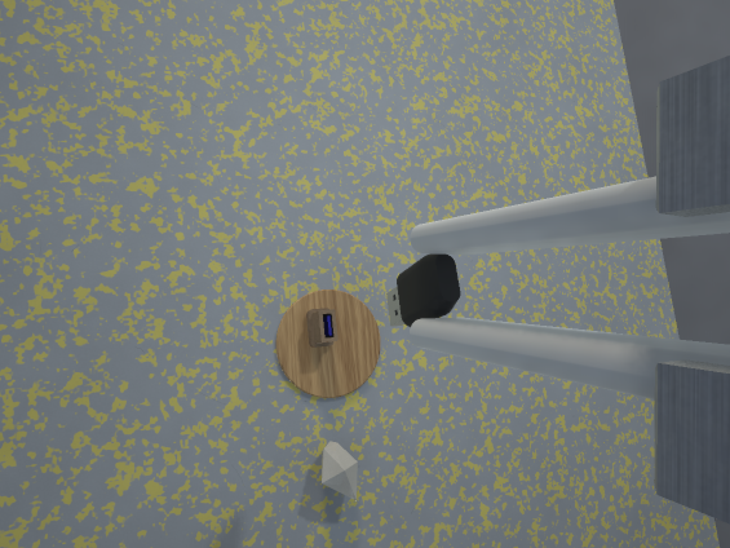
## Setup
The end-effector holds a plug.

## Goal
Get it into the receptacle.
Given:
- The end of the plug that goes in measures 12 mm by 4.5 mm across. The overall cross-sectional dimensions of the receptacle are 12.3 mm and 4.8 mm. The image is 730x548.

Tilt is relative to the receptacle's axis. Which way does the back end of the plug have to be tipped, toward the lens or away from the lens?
Toward the lens
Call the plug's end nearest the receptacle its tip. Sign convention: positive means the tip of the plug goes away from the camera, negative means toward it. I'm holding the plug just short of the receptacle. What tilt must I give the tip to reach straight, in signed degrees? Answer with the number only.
5.0
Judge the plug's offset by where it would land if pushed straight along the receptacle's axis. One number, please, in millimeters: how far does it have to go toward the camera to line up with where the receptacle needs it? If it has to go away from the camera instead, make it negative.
+1.3 mm
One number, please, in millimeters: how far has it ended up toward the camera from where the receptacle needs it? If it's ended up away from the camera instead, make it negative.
-1.3 mm
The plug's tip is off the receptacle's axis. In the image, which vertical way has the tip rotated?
Down
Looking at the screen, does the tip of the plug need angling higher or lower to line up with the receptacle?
Higher
